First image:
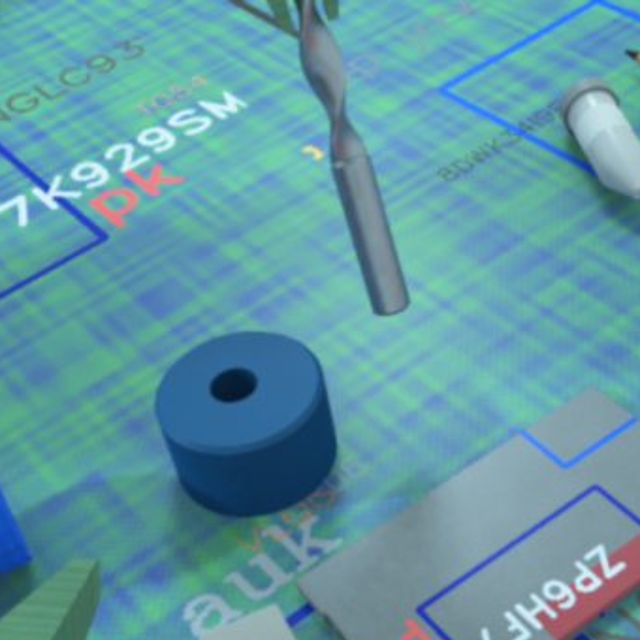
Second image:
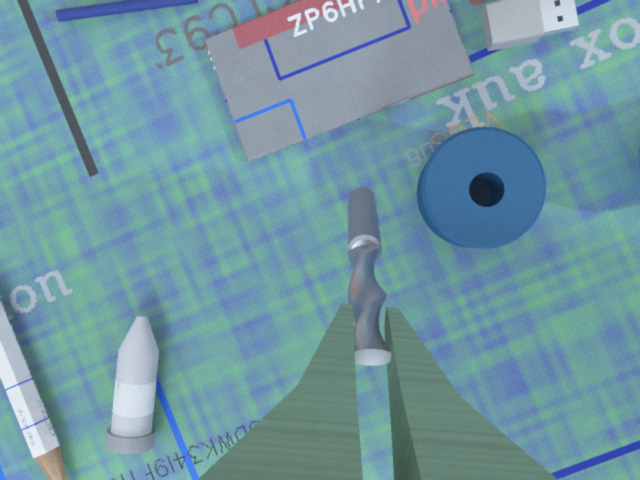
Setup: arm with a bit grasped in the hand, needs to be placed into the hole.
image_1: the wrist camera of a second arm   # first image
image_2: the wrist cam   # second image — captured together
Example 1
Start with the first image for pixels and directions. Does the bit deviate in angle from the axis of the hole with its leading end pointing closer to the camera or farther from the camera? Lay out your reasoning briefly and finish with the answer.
If it were straight, the bit would be seen about 49° from end-on
It's seen about 74° from end-on
Its rear end leans 74 - 49 = 25° farther from the camera, so its leading end points closer to the camera
Answer: closer

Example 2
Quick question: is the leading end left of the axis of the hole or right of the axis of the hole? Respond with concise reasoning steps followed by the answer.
Leading end at (392, 310), hole at (233, 385)
Gap along the axis ≈ 5.5 mm
Pushed straight in, it lands at (395, 328)
Its miss has a component of 169.8 px right
Scale that way ≈ 4.46 px/mm
Offset = 169.8 / 4.46 = 38.1 mm
Answer: right

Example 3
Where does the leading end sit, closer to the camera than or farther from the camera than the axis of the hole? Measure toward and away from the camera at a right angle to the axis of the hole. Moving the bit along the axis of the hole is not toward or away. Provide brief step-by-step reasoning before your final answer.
Leading end at (392, 310), hole at (233, 385)
Gap along the axis ≈ 5.5 mm
Pushed straight in, it lands at (395, 328)
Its miss has a component of 22.0 px farther from the camera
Scale that way ≈ 3.03 px/mm
Offset = 22.0 / 3.03 = 7.3 mm
Answer: farther

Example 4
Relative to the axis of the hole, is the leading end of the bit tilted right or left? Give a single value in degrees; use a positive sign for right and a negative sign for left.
5
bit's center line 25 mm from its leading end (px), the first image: (361, 202)
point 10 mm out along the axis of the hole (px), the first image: (224, 352)
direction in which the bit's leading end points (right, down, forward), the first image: [0.28, 0.89, 0.37]
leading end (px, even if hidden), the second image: (361, 199)
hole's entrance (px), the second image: (486, 189)
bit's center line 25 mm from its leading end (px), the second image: (363, 234)
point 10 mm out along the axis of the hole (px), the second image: (493, 186)
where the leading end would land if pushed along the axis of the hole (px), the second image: (362, 200)
